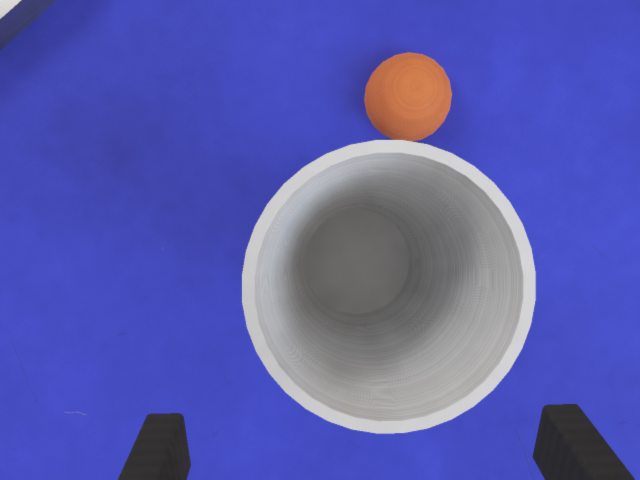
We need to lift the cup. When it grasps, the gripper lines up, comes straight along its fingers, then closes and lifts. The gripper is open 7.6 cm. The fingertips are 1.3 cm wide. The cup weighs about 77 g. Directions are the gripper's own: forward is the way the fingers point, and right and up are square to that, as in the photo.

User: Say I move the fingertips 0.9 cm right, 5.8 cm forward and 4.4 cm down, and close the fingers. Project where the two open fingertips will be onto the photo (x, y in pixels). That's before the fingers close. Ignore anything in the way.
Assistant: (264, 410) and (469, 405)

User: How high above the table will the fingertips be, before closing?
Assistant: 6.1 cm

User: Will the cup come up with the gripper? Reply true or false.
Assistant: false

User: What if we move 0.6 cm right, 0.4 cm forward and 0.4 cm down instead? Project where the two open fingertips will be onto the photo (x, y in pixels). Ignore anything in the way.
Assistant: (218, 440) and (551, 432)
